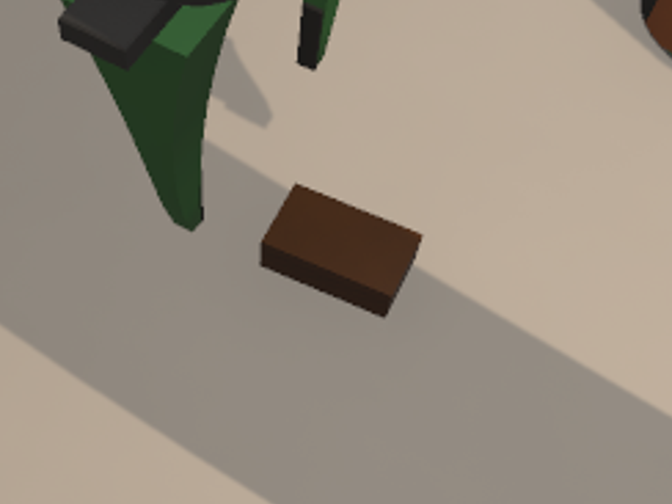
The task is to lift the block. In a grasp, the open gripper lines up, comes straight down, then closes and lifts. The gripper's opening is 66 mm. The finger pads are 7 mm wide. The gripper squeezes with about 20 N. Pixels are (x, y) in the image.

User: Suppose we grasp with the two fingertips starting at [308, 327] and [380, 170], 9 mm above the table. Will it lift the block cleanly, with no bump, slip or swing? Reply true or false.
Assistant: true
